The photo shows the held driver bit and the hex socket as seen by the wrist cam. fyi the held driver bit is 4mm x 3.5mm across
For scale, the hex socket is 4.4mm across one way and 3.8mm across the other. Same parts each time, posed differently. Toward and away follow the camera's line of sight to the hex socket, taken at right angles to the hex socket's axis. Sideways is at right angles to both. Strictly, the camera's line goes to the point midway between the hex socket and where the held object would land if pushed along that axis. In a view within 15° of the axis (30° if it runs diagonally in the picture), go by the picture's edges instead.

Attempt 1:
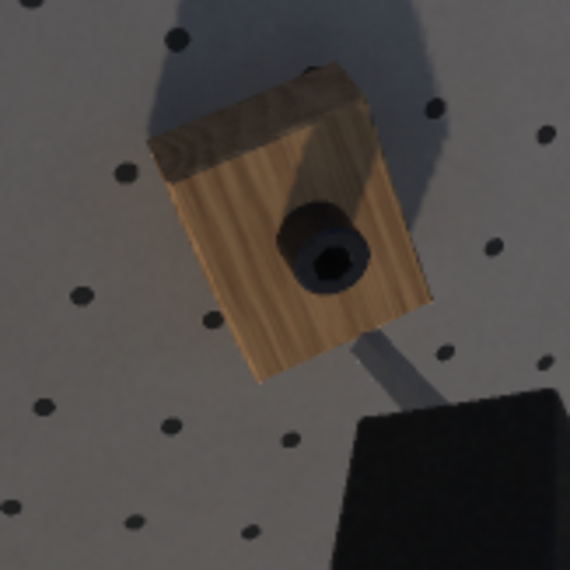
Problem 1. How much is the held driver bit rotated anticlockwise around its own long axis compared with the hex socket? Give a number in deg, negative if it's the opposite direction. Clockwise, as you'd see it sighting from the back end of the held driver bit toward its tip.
9
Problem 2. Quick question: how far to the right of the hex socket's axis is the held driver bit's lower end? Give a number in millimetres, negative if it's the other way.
-1.8
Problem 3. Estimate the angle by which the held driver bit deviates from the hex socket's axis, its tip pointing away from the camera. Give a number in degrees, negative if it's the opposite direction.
-3
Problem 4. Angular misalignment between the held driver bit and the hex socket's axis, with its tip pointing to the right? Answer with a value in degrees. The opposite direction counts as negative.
-5
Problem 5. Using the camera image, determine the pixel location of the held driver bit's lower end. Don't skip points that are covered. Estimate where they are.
(367, 344)

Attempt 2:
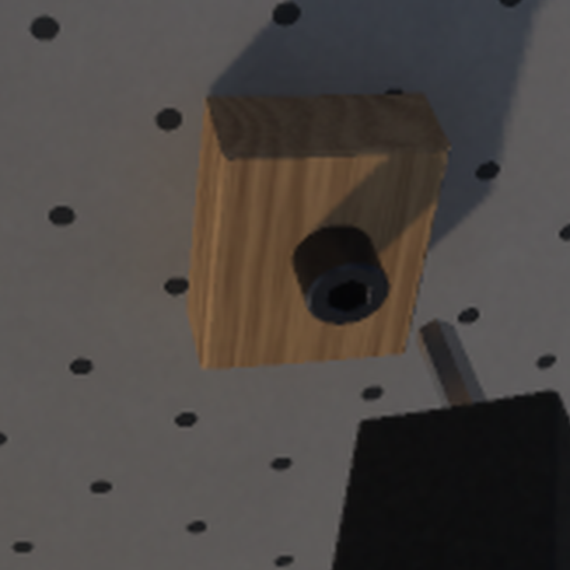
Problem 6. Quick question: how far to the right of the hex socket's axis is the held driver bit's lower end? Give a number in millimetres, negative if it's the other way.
6.3
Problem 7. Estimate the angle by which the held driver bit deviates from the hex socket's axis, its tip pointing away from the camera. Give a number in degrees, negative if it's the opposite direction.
10
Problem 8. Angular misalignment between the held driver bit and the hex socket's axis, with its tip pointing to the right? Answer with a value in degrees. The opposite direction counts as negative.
2
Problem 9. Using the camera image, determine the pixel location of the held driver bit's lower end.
(435, 333)

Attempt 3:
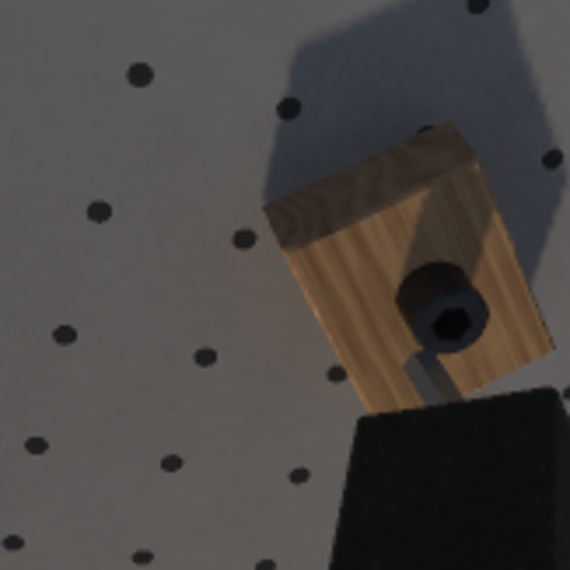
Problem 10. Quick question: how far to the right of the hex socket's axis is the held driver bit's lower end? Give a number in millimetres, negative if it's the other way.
-4.8
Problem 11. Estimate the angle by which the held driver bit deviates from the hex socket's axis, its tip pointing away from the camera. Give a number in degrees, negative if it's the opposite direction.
6
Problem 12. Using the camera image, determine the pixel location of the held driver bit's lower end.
(420, 364)

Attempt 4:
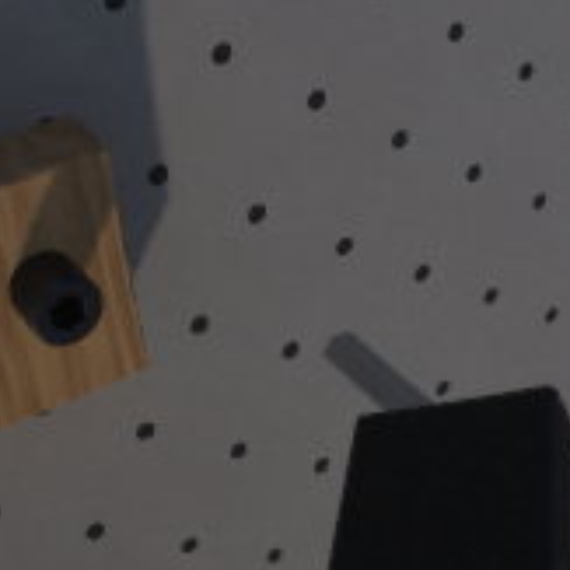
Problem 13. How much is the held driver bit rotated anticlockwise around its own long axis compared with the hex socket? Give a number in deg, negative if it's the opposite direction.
20
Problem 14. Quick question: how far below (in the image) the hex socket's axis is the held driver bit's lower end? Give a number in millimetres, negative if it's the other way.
-15.7
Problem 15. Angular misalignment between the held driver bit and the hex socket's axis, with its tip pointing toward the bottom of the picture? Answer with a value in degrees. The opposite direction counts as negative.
-3
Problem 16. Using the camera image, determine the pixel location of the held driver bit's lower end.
(338, 347)

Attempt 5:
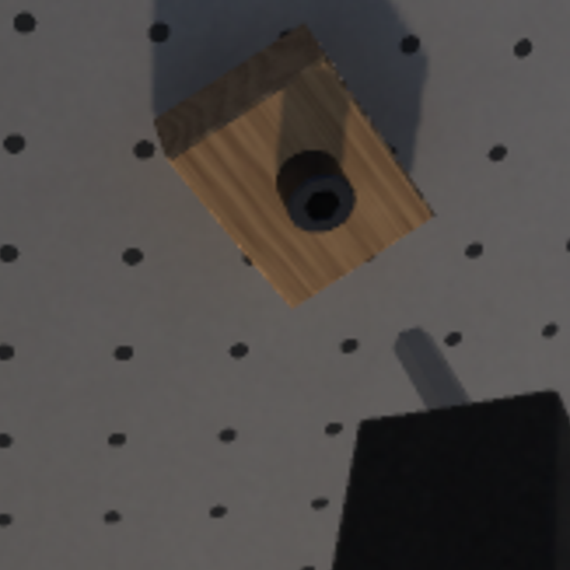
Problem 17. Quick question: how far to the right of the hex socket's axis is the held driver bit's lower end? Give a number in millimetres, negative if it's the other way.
1.1
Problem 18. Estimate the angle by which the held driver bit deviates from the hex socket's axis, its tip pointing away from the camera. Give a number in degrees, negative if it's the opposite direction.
3
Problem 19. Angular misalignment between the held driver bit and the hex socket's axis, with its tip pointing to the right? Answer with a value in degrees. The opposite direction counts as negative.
0
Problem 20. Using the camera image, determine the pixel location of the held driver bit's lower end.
(411, 341)

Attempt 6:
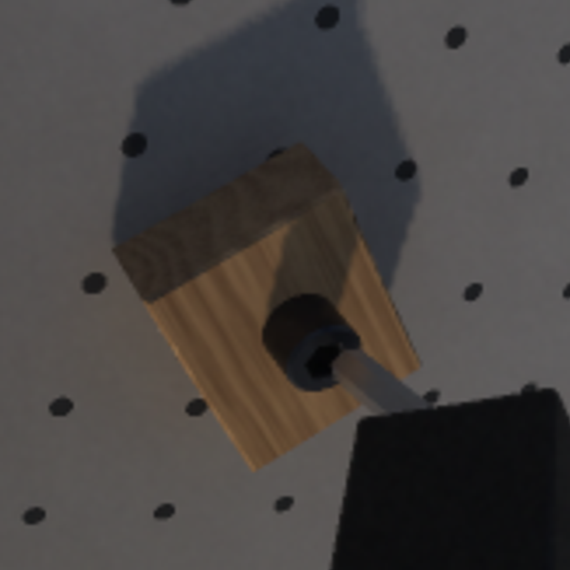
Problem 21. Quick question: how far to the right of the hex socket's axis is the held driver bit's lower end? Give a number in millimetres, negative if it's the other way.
1.4
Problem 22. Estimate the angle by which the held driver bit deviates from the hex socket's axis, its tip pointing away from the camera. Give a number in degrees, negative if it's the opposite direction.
3
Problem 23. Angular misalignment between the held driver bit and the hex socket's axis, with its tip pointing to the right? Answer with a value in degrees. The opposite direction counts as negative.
-8
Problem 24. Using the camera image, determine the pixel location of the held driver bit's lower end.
(346, 363)

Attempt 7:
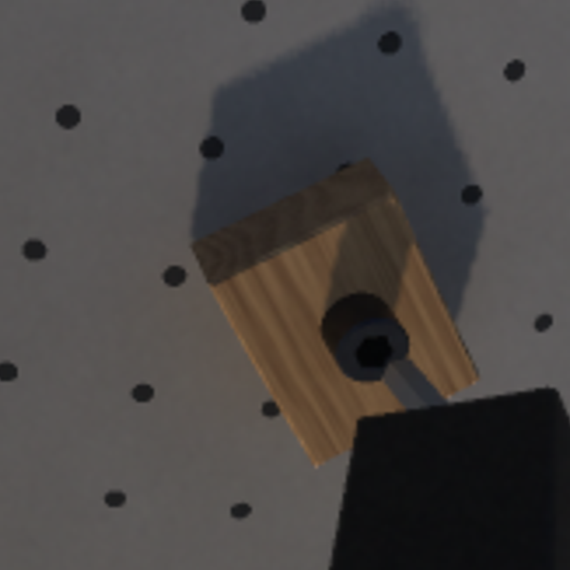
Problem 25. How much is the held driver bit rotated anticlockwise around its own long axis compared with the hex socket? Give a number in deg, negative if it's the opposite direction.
10
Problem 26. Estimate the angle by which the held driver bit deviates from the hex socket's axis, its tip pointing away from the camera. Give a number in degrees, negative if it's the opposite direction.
3
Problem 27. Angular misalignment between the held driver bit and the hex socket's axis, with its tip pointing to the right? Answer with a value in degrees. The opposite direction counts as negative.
-3
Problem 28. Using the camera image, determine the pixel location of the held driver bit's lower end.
(399, 373)

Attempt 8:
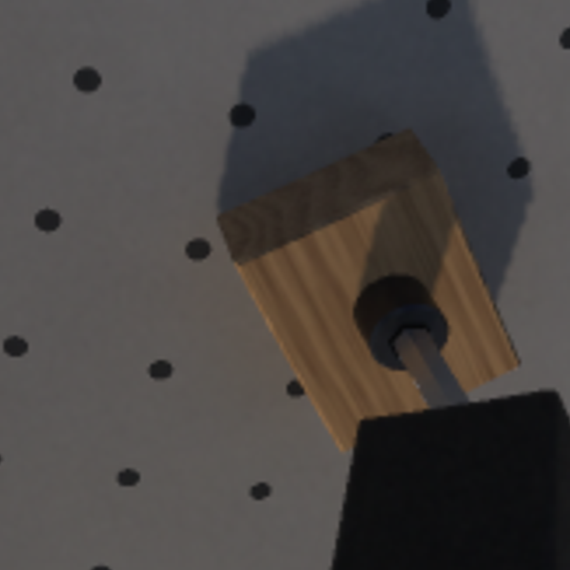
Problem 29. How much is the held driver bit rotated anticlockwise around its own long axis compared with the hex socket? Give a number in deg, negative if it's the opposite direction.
0
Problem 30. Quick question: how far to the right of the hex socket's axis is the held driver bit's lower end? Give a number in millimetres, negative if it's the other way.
0.0
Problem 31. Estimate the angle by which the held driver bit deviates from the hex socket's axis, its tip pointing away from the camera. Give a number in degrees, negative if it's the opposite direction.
0
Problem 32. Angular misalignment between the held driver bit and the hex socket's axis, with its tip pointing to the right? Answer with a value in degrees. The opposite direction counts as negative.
0
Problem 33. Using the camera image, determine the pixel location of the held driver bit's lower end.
(411, 341)
